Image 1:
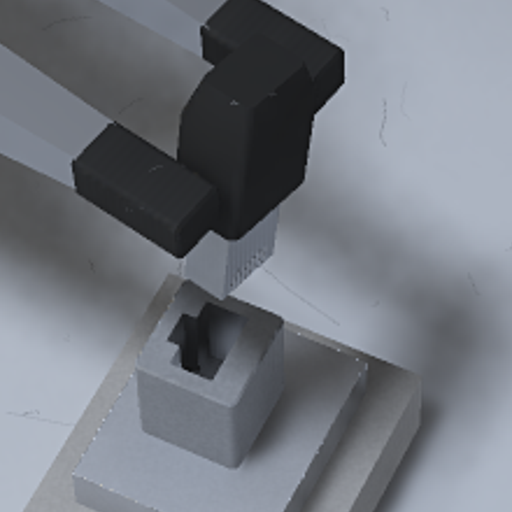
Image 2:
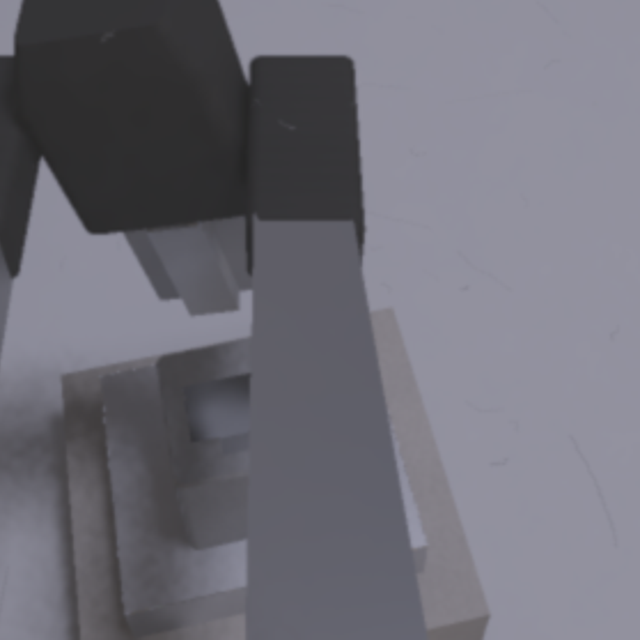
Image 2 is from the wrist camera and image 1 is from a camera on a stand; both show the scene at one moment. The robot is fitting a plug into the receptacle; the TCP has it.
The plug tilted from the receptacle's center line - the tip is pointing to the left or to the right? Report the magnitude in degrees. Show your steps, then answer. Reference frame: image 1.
Tip at (228, 266)
30 mm back along its center line: (248, 114)
If it were straight, that would be at (222, 137)
The difference has a component of 27.0 px to the right
At about 7.68 px/mm, that's 27.0 / 7.68 = 3.5 mm
Its upper end leans asin(3.5 / 30) = 7° that way, so its tip points to the left
=> 7° left
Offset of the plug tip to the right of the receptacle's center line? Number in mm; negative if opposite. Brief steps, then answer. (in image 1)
Tip at (228, 266), receptacle at (209, 340)
Gap along the axis ≈ 22.2 mm
Pushed straight in, it lands at (232, 351)
Its miss has a component of 22.8 px to the right
Scale that way ≈ 6.86 px/mm
Offset = 22.8 / 6.86 = 3.3 mm
=> +3.3
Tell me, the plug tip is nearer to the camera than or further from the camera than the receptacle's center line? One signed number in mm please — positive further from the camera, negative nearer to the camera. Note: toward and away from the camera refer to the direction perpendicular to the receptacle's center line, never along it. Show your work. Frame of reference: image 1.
Image 1: tip at (228, 266), receptacle at (209, 340)
Image 2: tip at (217, 267), receptacle at (238, 403)
Let g be the gap along the axis, d the offset away from image 1's camera, and s the offset to the right in image 1
s ≈ 3.3 mm
In image 1 it looks 10.2 mm out along the axis: 0.53 g + 0.85 d - 0.01 s = 10.2
In image 2 it looks 13.5 mm out along the axis: 0.45 g - 0.47 d + 0.76 s = 13.5
Solving: g = 22.4 mm, d = -1.9 mm
=> -1.9
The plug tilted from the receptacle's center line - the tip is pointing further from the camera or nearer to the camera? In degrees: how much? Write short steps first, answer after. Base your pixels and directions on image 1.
Tip at (228, 266)
30 mm back along its center line: (248, 114)
If it were straight, that would be at (222, 137)
The difference has a component of 24.2 px further from the camera
At about 6.19 px/mm, that's 24.2 / 6.19 = 3.9 mm
Its upper end leans asin(3.9 / 30) = 7° that way, so its tip points nearer to the camera
=> 7° nearer
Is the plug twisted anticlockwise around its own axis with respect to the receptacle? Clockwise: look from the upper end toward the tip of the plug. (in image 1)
no
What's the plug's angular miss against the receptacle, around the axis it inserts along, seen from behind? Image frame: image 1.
12 degrees clockwise
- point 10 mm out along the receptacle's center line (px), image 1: (207, 303)
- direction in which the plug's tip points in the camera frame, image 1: [-0.09, 0.63, 0.77]
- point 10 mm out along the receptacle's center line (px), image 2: (231, 360)
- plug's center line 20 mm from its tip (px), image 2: (160, 144)
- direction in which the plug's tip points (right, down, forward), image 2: [0.21, 0.66, 0.72]
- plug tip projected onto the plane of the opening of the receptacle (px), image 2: (232, 373)
